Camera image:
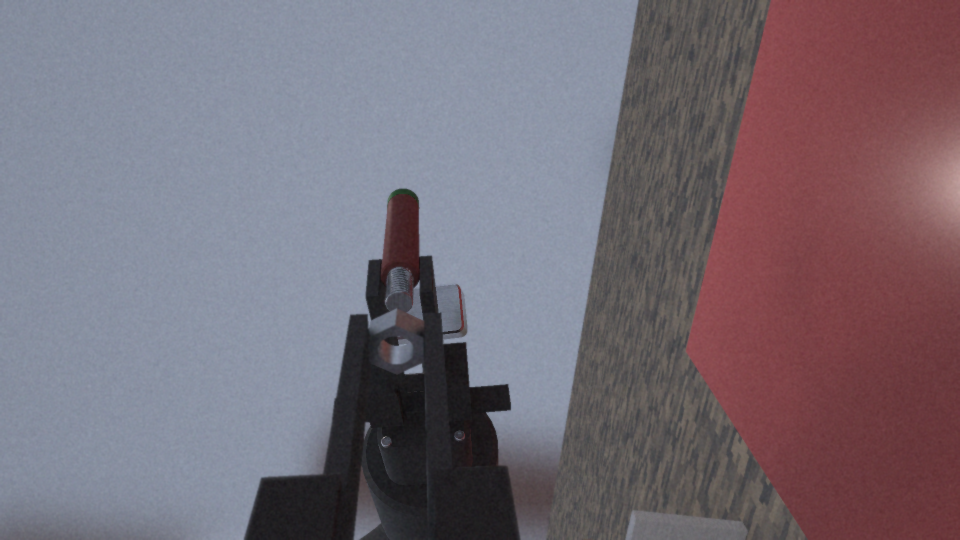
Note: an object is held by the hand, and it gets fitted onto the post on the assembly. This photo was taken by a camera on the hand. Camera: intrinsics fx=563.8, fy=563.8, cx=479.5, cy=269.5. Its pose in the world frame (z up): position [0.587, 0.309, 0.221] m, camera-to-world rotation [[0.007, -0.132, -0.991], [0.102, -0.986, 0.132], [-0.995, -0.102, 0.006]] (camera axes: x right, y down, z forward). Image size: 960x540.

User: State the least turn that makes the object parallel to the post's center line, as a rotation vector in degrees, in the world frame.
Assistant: [1, 2, 0]
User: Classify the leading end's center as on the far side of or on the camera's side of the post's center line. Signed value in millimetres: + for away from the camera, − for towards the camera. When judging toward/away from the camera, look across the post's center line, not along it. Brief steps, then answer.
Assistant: Leading end at (397, 332), post at (399, 303)
Gap along the axis ≈ 26.0 mm
Pushed straight on, it lands at (399, 287)
Its miss has a component of 16.2 px towards the camera
Scale that way ≈ 2.41 px/mm
Offset = 16.2 / 2.41 = 6.7 mm
=> -6.7
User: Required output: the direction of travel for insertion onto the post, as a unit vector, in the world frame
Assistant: [-0.78, 0.61, 0.16]
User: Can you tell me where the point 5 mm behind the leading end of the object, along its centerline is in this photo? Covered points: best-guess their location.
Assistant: (396, 343)
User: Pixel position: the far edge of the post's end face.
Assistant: (398, 314)
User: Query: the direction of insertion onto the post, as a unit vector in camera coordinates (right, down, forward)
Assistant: [-0.10, -0.51, 0.85]
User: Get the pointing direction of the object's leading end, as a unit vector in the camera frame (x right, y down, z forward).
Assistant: [-0.06, -0.51, 0.86]
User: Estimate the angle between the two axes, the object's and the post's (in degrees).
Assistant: 2°
